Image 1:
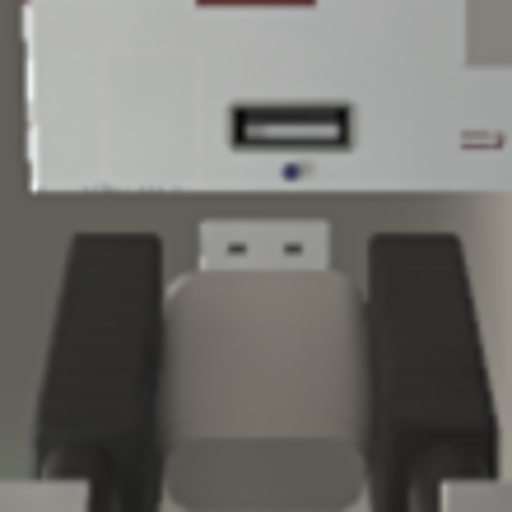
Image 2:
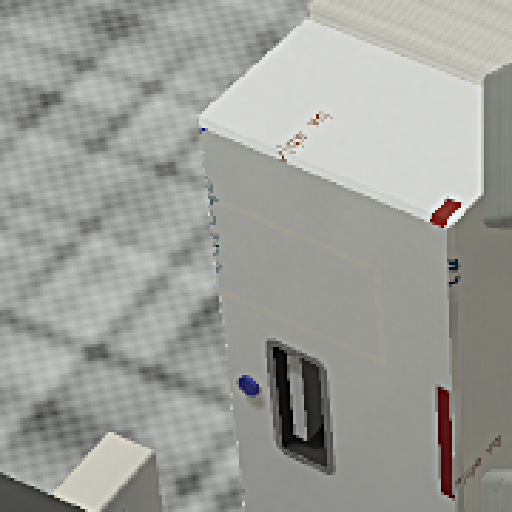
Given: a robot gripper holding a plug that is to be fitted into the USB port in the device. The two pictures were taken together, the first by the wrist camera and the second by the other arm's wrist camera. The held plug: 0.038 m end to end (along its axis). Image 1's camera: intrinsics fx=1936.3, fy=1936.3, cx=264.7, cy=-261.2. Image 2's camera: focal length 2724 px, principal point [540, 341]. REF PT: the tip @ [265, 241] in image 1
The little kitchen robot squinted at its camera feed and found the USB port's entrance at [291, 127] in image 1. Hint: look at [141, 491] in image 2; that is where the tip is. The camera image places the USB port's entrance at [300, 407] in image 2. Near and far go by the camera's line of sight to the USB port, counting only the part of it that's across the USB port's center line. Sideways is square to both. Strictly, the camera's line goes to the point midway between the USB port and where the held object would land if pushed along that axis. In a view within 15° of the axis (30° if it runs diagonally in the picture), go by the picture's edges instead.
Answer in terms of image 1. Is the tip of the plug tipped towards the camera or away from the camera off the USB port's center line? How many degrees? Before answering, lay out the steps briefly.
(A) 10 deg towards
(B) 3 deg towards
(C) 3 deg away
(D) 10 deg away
Tip at [265, 241]
30 mm back along its center line: [265, 419]
If it were straight, that would be at [265, 435]
The difference has a component of 15.8 px towards the camera
At about 10.39 px/mm, that's 15.8 / 10.39 = 1.5 mm
Its tail end leans asin(1.5 / 30) = 3° that way, so its tip points away from the camera
Answer: C
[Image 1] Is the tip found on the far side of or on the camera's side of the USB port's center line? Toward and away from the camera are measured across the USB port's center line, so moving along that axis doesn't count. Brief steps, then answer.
Image 1: tip at [265, 241], USB port at [291, 127]
Image 2: tip at [141, 491], USB port at [300, 407]
Let g be the gap along the axis, d the offset away from image 1's camera, and s the offset to the right in image 1
s ≈ -2.9 mm
In image 1 it looks 10.8 mm out along the axis: 0.47 g + 0.88 d + 0.01 s = 10.8
In image 2 it looks 13.5 mm out along the axis: 0.84 g + 0.3 d + 0.46 s = 13.5
Solving: g = 16.4 mm, d = 3.6 mm
Answer: far side
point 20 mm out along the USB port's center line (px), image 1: [294, 227]
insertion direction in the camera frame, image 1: [0.00, -0.29, 0.96]
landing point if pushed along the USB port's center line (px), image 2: [262, 367]
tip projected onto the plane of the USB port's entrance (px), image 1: [264, 158]
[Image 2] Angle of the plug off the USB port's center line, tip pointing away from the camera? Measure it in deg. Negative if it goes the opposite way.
2
